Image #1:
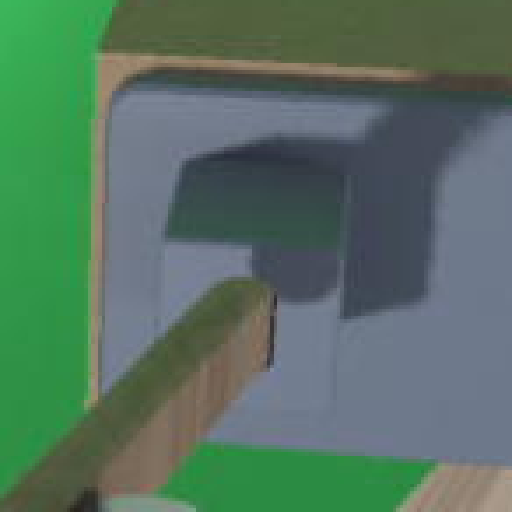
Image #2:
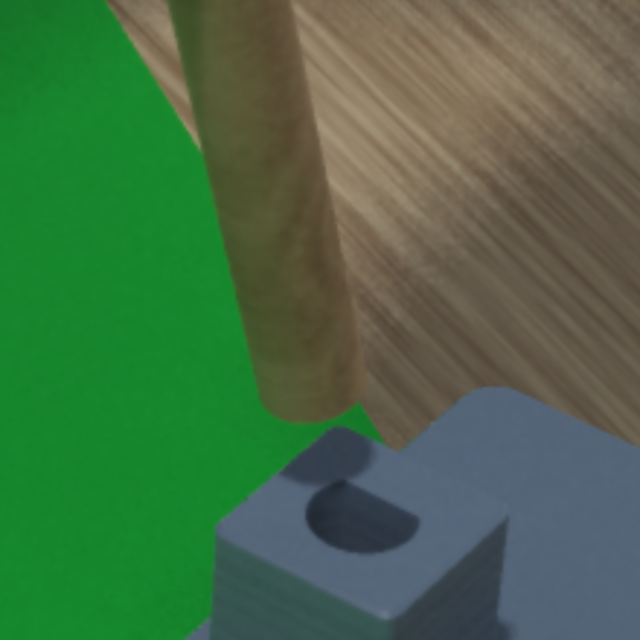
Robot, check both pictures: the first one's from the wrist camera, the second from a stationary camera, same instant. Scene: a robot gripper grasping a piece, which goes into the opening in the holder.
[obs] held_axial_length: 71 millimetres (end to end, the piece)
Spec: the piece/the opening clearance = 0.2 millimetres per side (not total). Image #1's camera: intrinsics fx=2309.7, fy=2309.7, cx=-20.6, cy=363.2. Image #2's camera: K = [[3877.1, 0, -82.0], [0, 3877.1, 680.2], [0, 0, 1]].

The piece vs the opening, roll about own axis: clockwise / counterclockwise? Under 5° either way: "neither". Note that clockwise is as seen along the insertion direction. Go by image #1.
neither

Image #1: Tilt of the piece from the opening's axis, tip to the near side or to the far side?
far side

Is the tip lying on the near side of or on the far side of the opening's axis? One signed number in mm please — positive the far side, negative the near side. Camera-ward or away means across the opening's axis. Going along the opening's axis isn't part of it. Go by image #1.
-5.4

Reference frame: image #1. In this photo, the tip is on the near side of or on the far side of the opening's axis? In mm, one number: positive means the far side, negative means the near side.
-5.4

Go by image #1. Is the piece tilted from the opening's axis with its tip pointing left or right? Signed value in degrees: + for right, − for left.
13

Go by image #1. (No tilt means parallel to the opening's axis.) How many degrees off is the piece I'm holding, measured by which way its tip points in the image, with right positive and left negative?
13°
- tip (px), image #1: [243, 321]
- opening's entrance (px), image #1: [246, 329]
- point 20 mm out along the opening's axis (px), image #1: [228, 431]
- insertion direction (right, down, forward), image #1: [0.17, -0.44, 0.88]
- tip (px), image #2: [312, 383]
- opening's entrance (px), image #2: [362, 516]
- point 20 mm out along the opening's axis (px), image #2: [380, 304]
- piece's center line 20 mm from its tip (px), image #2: [270, 187]
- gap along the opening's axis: 9.9 mm
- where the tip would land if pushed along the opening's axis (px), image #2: [305, 485]
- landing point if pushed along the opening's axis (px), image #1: [251, 275]
